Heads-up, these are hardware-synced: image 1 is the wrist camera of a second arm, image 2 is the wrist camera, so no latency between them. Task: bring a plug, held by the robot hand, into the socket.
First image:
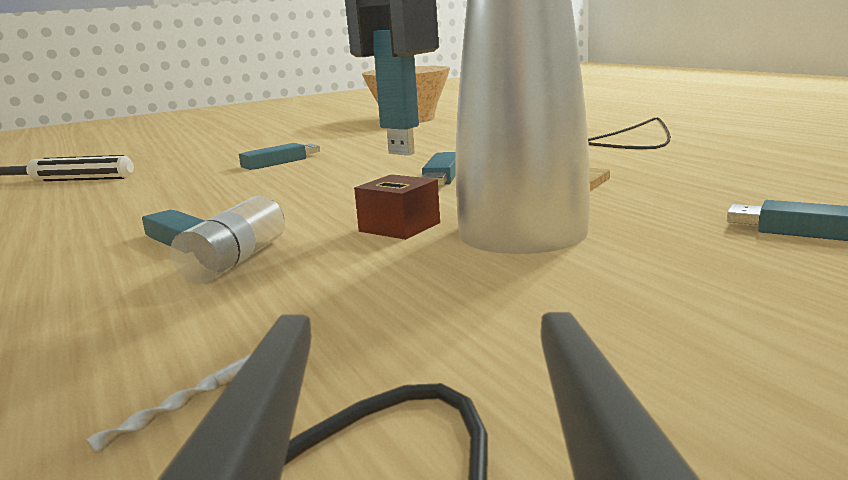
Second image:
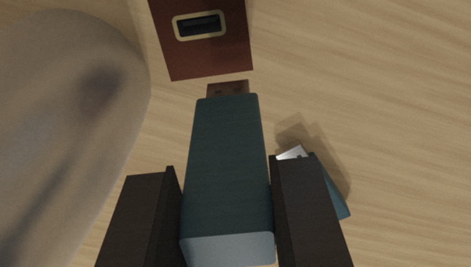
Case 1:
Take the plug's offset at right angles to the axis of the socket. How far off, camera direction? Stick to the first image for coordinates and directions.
16.0 mm too far from the camera.

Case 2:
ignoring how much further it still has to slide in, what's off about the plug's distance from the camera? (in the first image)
it's too far
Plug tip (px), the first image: (401, 153)
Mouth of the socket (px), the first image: (392, 185)
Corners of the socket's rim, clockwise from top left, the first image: (377, 185), (384, 182), (407, 185), (400, 188)
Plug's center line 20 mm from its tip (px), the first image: (398, 109)
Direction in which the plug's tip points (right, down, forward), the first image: [0.06, 0.94, 0.33]
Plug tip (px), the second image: (228, 87)
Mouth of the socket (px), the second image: (199, 25)
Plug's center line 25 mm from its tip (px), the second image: (228, 141)
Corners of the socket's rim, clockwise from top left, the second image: (175, 20), (219, 13), (222, 31), (180, 37)
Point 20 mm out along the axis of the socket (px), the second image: (193, 54)
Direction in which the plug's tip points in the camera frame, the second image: [-0.02, -0.60, 0.80]
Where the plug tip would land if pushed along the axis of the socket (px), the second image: (228, 72)
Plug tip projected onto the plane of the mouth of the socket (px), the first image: (403, 175)
